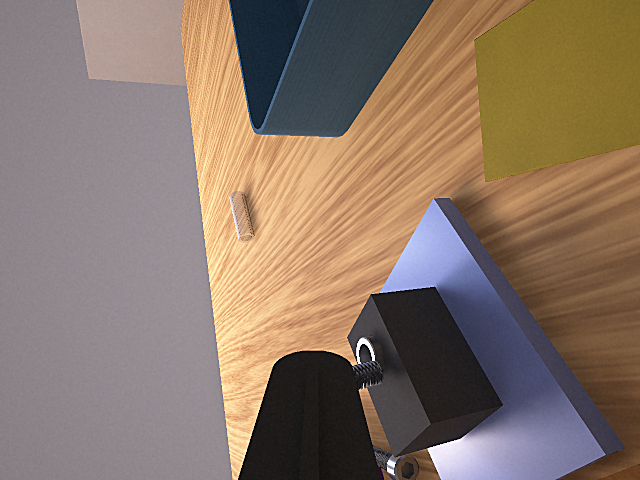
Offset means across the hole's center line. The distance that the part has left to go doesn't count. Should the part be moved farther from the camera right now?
Yes
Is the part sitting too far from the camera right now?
No
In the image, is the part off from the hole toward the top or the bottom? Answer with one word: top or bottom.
bottom
